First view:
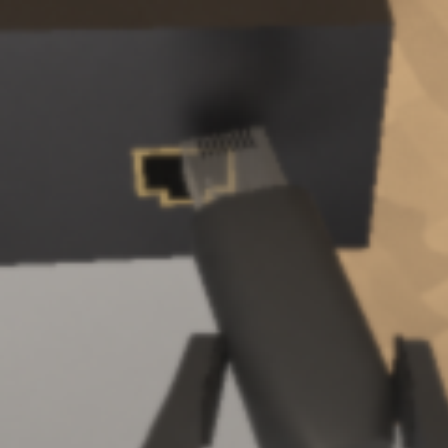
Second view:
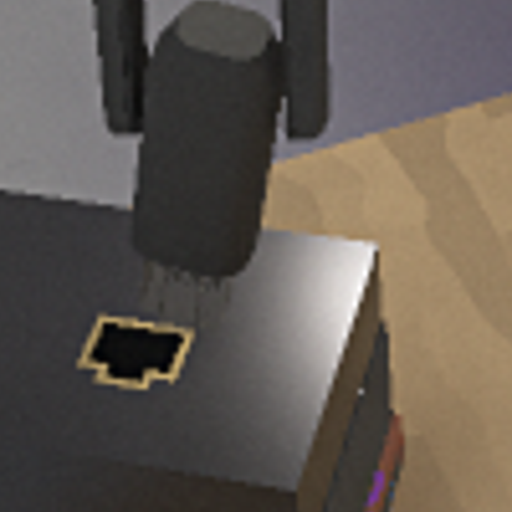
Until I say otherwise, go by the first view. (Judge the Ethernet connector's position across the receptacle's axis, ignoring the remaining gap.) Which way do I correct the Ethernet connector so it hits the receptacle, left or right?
left
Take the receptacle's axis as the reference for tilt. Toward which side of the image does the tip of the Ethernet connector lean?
Left
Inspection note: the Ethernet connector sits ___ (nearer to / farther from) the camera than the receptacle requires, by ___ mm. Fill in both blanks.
Nearer to, 6.6 mm
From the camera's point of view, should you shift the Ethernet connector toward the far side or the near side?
The far side
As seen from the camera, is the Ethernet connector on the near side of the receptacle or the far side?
near
